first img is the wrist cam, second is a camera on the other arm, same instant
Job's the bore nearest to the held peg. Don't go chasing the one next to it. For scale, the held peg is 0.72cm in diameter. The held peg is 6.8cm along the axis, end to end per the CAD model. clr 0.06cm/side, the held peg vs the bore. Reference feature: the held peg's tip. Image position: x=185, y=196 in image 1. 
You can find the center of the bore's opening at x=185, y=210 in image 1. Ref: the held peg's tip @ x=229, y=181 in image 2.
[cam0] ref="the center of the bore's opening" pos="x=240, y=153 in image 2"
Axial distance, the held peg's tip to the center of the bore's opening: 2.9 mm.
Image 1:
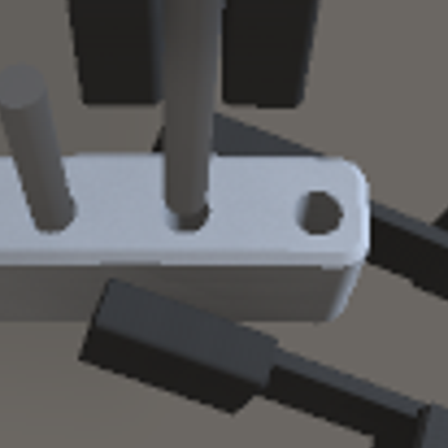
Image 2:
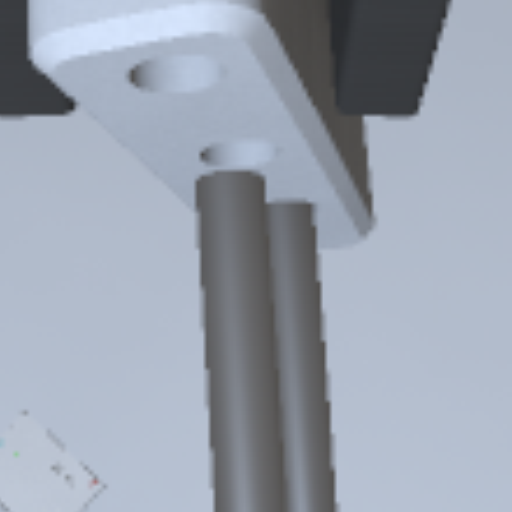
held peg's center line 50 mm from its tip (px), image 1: x=192, y=19
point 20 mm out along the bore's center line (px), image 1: x=185, y=154
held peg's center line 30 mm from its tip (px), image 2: x=247, y=466
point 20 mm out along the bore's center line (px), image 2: x=253, y=339
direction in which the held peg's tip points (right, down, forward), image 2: [-0.06, -1.00, 0.06]
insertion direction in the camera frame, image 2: [-0.06, -1.00, 0.04]
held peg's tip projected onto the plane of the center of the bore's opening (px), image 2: x=227, y=155
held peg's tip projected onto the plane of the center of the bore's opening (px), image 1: x=185, y=203
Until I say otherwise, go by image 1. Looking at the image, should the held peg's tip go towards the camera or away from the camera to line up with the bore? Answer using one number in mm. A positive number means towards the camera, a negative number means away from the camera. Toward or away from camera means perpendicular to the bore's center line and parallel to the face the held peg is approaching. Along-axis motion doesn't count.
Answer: 1.3
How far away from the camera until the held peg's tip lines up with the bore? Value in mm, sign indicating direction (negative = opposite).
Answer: -1.3
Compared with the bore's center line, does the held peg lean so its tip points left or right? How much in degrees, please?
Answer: left, 1 degree
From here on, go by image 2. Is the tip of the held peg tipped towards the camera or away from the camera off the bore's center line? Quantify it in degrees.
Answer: away, 1 degree
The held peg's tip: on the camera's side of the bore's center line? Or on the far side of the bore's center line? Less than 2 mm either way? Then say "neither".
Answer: neither
